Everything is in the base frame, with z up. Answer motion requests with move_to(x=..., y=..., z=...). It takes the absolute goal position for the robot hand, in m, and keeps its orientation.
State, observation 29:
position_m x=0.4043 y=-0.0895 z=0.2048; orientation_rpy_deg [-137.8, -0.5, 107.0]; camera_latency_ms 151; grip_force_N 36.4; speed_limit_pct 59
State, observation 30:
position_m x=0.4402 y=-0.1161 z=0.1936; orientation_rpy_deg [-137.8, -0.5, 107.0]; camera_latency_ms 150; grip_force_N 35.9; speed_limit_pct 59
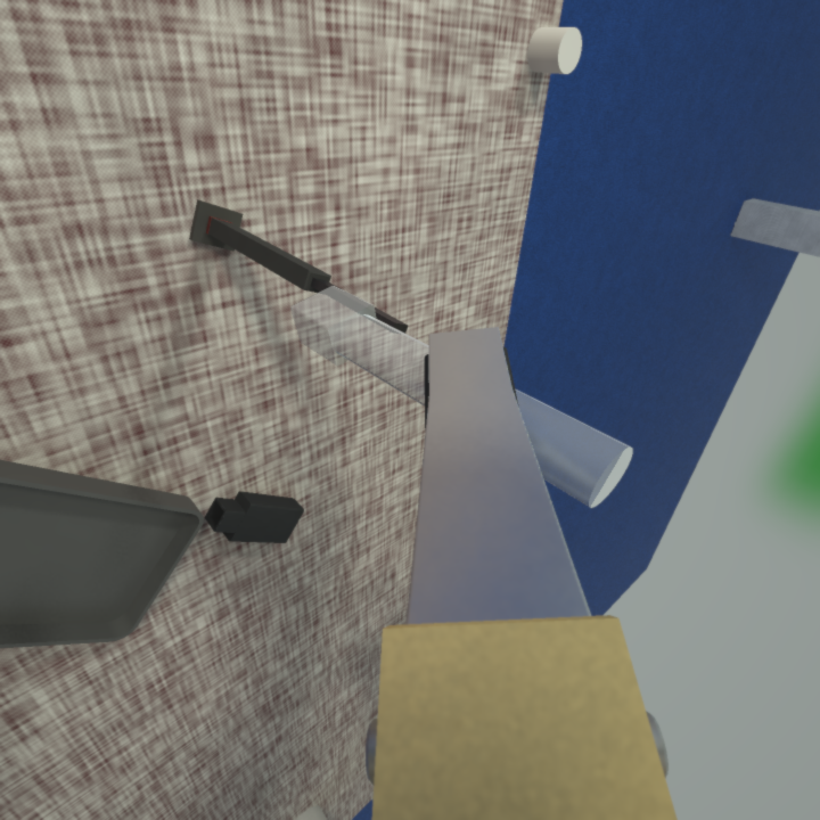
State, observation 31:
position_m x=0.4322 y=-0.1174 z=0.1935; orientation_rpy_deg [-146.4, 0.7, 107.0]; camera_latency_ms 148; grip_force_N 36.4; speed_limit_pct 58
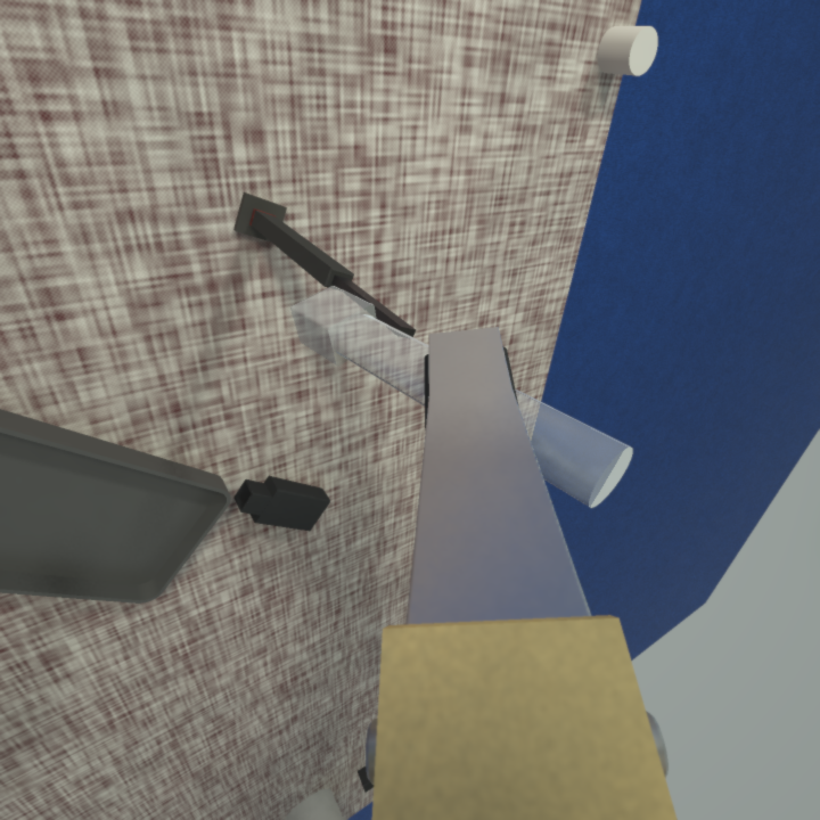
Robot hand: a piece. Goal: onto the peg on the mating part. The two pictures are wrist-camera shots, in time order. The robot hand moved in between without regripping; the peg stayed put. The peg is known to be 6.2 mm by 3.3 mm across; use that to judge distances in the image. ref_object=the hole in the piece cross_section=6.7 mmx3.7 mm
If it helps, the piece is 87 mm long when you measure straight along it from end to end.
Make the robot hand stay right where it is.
move_to(x=0.4322, y=-0.1174, z=0.1935)
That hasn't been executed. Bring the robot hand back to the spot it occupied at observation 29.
move_to(x=0.4043, y=-0.0895, z=0.2048)
